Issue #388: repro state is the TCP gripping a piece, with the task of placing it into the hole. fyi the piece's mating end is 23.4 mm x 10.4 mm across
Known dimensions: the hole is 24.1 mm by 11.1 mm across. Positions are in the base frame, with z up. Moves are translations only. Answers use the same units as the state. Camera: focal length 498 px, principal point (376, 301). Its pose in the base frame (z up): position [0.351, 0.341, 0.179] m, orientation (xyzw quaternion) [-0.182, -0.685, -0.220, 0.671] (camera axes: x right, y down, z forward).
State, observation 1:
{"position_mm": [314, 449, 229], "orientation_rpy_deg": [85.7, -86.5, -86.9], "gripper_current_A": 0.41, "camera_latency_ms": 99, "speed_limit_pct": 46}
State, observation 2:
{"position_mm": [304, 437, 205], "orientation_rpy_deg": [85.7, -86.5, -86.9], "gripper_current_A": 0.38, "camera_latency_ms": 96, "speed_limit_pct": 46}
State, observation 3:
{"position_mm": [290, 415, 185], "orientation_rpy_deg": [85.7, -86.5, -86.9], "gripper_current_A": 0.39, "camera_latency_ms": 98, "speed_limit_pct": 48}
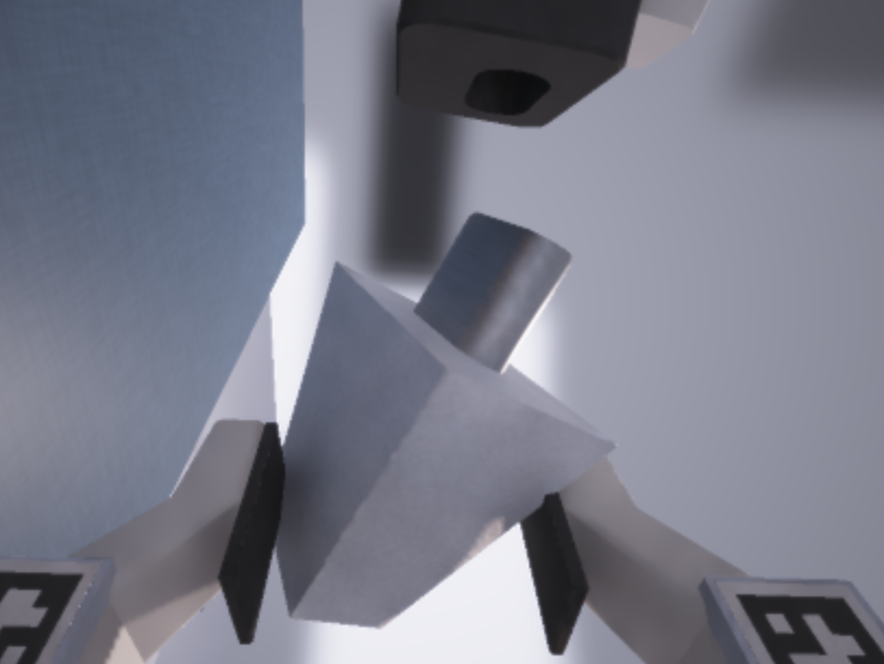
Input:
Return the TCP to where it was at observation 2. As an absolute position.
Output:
[304, 437, 205]
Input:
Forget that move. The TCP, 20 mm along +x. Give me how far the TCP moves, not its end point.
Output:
[20, 0, 0]
